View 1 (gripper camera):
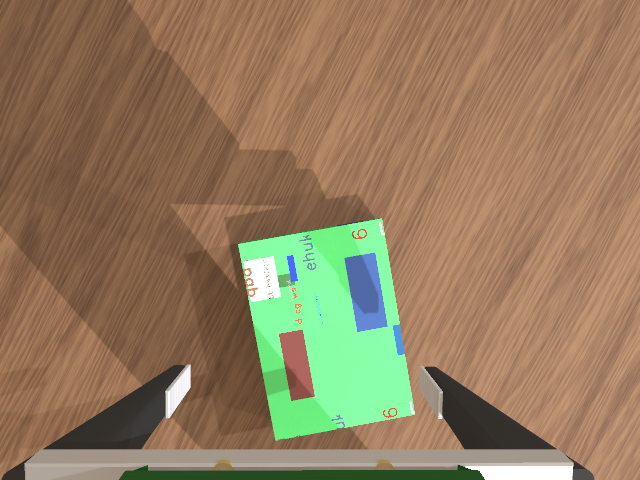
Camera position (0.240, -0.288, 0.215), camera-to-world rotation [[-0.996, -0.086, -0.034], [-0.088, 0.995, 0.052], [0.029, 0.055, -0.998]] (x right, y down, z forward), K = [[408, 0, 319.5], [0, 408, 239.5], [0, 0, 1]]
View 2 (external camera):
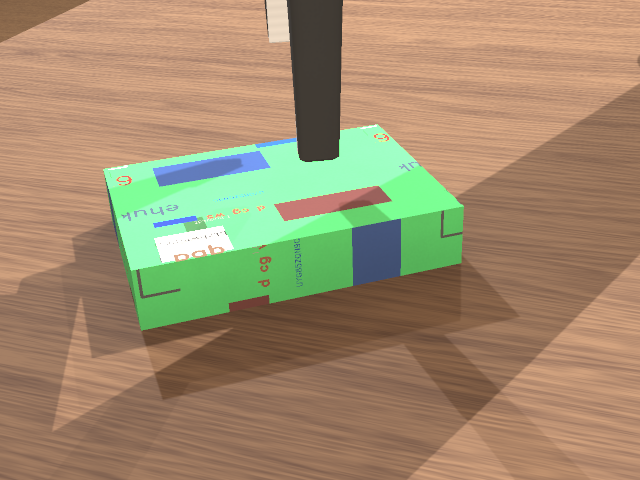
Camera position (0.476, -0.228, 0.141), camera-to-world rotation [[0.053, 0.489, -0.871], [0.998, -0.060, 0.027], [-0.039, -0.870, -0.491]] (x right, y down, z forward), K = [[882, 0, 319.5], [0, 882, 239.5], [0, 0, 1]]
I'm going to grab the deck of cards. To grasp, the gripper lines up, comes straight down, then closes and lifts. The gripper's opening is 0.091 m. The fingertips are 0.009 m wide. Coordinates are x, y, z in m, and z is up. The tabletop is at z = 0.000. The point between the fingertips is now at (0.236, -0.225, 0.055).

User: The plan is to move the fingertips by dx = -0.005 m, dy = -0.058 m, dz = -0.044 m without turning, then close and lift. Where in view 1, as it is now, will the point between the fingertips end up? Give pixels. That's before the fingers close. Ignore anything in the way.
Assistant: (325, 230)

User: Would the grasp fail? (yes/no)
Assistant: yes

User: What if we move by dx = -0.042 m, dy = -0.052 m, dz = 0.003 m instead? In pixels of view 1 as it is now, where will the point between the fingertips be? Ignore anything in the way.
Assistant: (425, 256)

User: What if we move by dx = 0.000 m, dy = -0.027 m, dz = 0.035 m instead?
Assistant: (313, 335)
